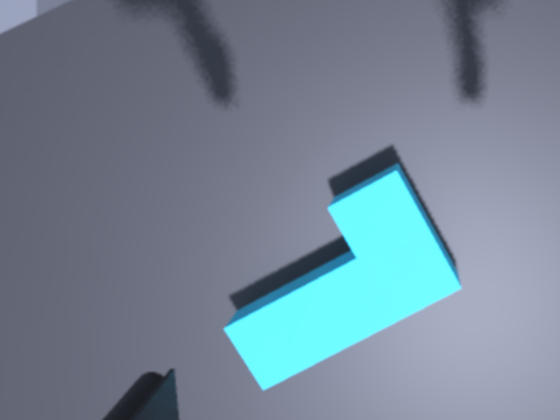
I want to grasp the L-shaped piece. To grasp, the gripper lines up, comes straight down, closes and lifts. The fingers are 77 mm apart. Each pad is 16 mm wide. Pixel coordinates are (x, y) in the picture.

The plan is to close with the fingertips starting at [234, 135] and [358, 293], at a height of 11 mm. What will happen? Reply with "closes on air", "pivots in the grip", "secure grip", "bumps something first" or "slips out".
bumps something first
